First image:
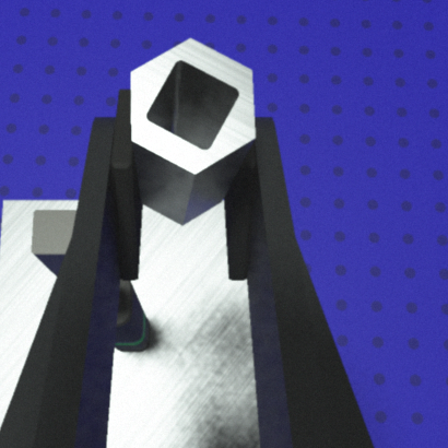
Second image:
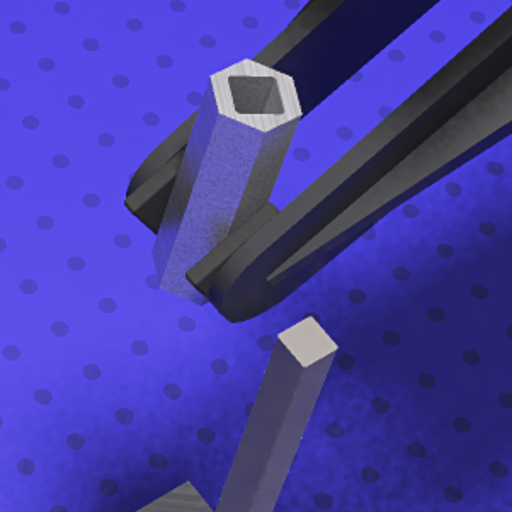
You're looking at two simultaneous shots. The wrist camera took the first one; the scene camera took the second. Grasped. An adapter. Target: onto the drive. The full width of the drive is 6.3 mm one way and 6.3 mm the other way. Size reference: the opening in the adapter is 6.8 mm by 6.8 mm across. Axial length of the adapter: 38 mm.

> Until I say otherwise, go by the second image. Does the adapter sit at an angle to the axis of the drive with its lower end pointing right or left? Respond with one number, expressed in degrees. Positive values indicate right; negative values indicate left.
-2
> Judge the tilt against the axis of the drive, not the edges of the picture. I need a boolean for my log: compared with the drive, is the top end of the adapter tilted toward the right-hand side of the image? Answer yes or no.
yes
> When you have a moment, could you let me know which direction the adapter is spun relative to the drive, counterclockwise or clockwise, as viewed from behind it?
Clockwise
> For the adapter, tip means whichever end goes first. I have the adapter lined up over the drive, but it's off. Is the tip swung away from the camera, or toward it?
Toward the camera.
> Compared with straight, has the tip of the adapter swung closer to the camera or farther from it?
closer
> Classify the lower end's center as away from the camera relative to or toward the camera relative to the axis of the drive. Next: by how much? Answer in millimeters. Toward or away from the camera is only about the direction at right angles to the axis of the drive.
away, 4.8 mm
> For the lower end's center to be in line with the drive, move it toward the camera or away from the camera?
toward
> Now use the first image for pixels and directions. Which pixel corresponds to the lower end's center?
(181, 180)
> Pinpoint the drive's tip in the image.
(54, 231)
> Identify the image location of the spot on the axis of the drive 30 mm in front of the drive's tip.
(5, 166)
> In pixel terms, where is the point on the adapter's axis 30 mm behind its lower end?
(189, 125)
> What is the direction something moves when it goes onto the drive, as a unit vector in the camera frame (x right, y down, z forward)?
[0.00, 0.29, 0.96]
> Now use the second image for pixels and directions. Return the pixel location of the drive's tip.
(307, 341)
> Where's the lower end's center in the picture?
(192, 271)
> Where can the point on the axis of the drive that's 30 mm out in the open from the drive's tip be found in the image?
(353, 220)
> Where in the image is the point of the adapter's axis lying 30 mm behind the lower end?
(242, 132)
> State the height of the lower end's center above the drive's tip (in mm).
0.8 mm
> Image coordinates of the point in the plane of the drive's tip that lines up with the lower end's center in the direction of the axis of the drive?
(192, 274)
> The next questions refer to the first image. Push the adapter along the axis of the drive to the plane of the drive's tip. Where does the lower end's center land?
(181, 182)
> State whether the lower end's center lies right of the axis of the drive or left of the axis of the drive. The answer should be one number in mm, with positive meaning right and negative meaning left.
+19.2
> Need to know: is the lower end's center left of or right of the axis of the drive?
right
